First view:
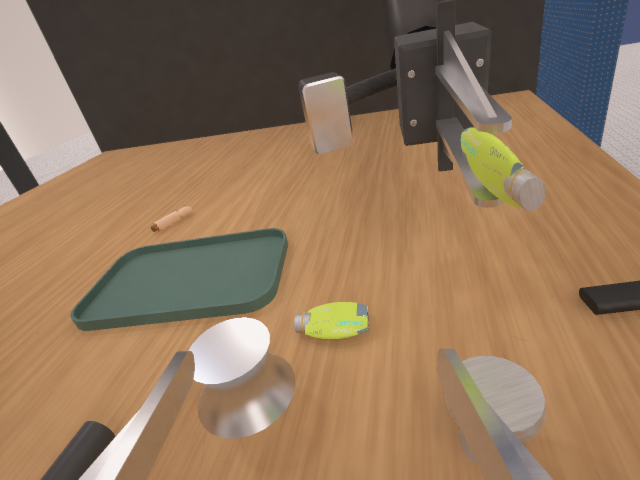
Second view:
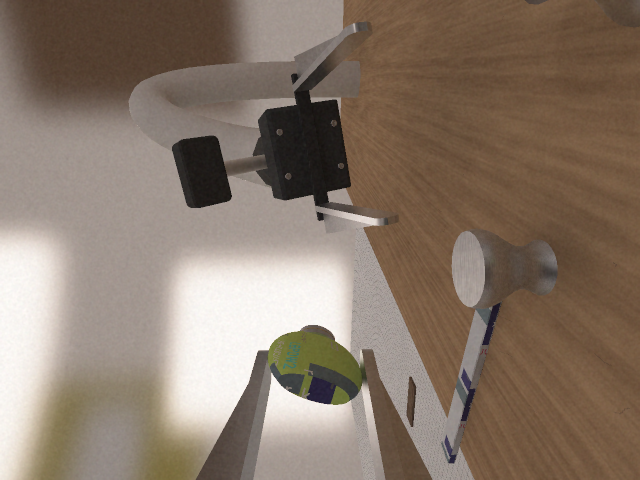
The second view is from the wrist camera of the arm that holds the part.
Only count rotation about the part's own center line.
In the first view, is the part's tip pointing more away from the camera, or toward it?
Toward

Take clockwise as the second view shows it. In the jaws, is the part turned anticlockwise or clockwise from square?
Clockwise
